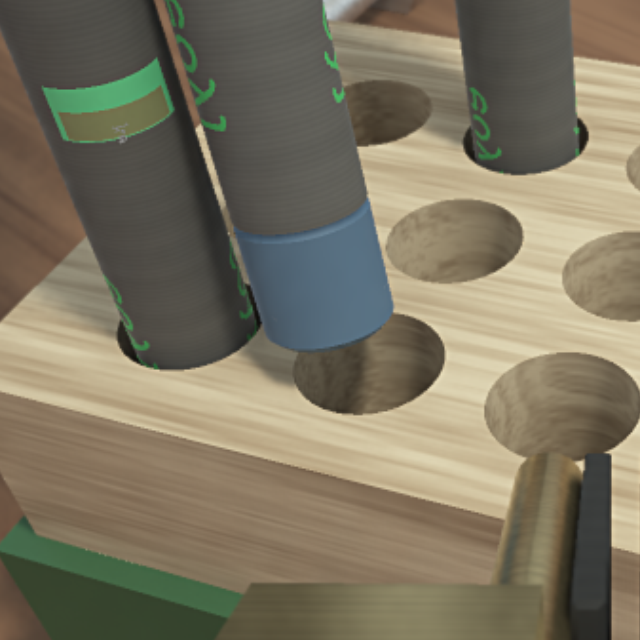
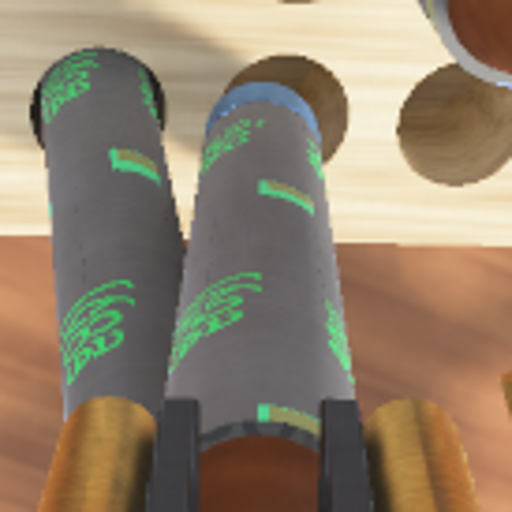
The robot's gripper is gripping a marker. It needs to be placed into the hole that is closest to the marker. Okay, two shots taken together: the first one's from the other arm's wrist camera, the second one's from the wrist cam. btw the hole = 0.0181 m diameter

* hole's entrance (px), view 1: [369, 361]
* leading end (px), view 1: [331, 324]
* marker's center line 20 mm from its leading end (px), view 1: [286, 157]
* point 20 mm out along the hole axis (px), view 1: [336, 220]
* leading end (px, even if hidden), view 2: [261, 137]
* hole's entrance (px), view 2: [283, 119]
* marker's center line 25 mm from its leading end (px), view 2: [261, 180]
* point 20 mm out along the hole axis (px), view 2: [305, 179]
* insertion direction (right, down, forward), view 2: [-0.11, -0.55, 0.83]
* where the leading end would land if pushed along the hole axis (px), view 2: [256, 122]
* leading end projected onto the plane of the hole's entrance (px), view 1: [340, 358]

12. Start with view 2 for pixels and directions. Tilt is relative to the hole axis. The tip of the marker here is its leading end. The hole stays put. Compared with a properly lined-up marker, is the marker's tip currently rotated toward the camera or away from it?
The tip is rotated 13° away from the camera.

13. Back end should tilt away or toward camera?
away

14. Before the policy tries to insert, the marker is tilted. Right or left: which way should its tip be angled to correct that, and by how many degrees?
Left, 4 degrees

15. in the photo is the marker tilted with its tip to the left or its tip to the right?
right

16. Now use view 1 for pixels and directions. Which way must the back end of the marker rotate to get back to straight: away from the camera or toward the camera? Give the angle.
Toward the camera, 13°

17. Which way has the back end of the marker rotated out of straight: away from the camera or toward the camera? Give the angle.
Away from the camera, 13°

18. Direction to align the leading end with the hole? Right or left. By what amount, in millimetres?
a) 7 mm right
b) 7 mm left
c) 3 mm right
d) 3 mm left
c

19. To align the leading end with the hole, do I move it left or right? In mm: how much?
right, 3 mm
